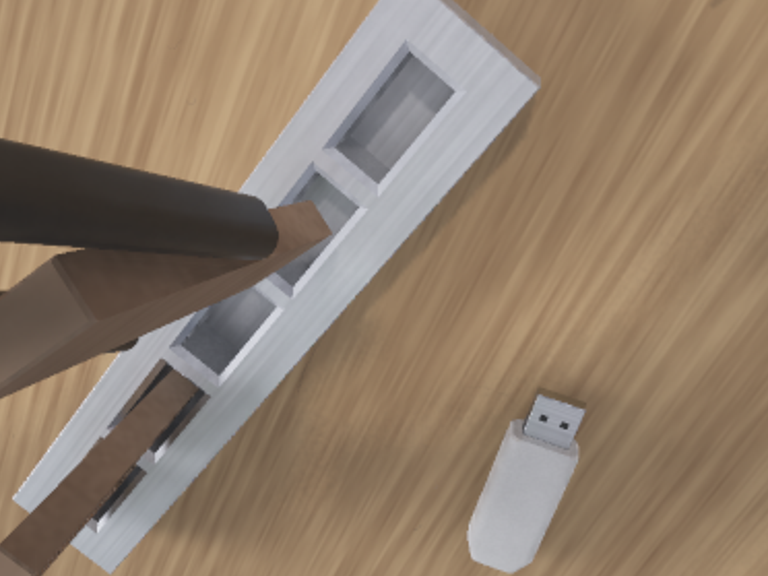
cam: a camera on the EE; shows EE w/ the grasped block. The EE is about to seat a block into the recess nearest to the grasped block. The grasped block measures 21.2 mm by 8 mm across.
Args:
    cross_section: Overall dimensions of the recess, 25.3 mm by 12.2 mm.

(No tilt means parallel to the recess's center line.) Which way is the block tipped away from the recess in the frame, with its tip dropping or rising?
dropping
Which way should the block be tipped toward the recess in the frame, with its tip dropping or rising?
rising
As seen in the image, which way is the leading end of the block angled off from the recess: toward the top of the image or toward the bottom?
bottom
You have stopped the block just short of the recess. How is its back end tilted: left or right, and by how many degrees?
Left, 3°
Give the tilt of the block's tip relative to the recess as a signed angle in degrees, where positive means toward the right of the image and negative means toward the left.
+3°
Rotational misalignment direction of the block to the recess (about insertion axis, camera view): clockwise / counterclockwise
clockwise
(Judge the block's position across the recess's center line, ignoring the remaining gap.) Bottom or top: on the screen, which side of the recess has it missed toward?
top
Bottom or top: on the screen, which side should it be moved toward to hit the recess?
bottom
